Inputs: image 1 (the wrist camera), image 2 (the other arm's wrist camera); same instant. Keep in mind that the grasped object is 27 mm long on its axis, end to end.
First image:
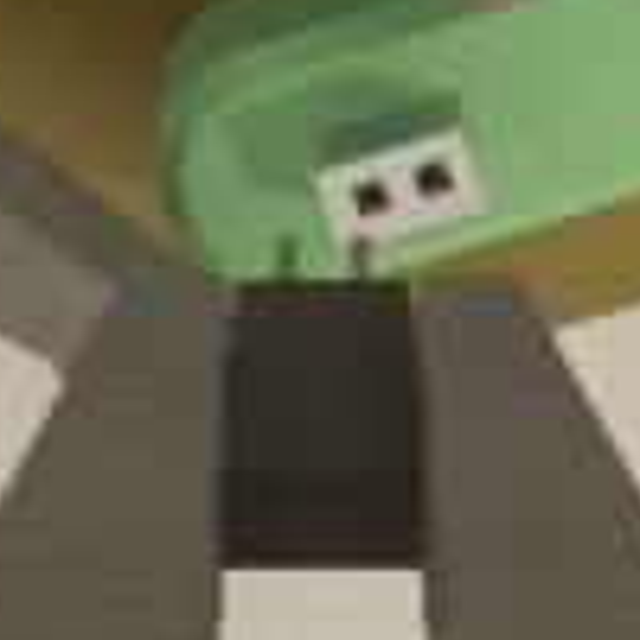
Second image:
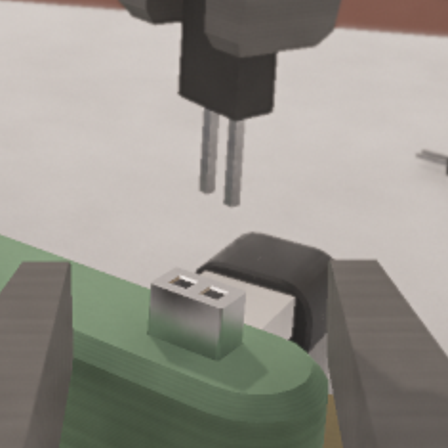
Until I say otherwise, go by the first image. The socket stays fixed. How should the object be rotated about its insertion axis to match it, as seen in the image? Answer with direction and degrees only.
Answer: counterclockwise 18.3 degrees

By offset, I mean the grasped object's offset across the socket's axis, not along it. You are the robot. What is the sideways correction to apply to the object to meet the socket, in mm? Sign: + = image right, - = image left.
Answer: +4 mm

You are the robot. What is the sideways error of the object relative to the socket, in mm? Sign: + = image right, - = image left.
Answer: -4 mm

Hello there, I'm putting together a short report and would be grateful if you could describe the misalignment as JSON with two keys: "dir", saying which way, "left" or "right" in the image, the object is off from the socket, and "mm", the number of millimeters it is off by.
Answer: {"dir": "left", "mm": 4}

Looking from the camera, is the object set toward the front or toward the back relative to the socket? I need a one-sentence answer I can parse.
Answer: It is set toward the front.

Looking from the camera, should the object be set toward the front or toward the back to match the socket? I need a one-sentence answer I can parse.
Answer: It should be set toward the back.

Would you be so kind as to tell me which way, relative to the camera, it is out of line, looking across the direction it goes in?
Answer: Toward the camera
